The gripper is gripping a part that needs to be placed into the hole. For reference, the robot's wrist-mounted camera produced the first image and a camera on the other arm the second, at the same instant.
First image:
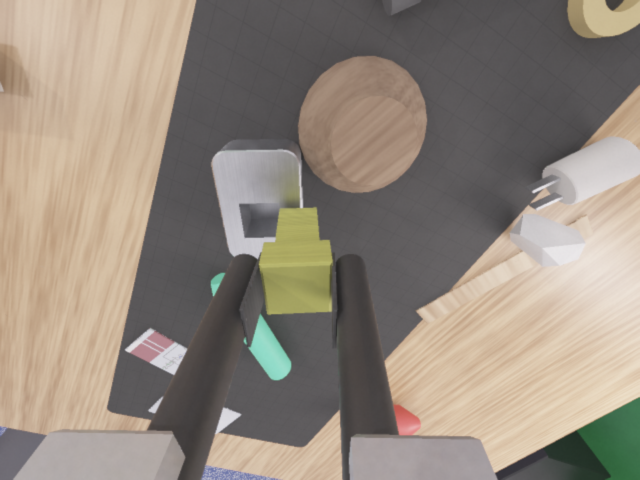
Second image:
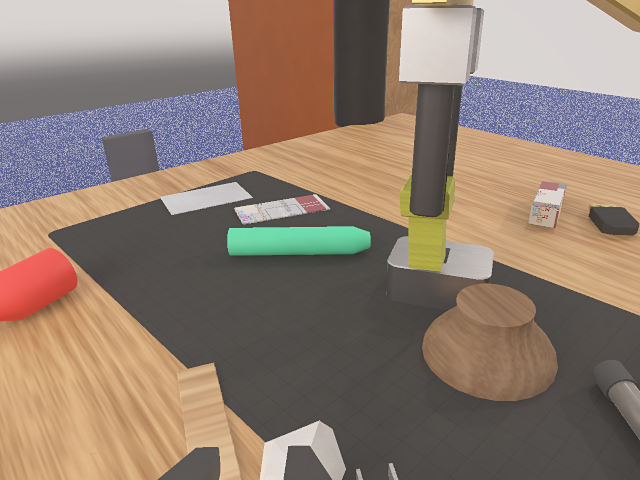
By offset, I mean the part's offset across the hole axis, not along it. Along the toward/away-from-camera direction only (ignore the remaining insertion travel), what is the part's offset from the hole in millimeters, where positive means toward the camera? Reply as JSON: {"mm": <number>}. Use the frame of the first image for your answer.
{"mm": 4.6}
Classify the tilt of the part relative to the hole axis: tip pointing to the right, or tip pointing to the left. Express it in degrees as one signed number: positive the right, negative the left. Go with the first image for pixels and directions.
-1
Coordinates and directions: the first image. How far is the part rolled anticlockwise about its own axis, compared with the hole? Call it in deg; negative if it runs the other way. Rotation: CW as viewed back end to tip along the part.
0
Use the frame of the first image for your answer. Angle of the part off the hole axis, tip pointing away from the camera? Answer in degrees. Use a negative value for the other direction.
-3
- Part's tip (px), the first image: [299, 224]
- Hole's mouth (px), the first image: [261, 221]
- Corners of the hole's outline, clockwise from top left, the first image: [238, 203], [279, 202], [282, 237], [244, 238]
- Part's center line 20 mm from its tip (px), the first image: [298, 246]
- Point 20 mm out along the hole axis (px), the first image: [255, 240]
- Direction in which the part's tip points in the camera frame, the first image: [-0.05, -0.56, 0.83]
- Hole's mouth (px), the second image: [431, 253]
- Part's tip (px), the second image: [427, 262]
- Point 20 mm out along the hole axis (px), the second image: [434, 224]
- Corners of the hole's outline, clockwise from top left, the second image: [418, 244], [450, 248], [446, 263], [412, 258]
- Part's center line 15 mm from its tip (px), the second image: [427, 239]
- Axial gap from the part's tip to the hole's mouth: 0.0049 m
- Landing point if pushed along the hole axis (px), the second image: [426, 269]
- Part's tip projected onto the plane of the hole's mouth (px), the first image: [299, 219]
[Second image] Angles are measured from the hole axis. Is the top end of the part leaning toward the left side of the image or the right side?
Left side
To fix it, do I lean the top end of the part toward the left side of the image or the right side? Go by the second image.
Right side
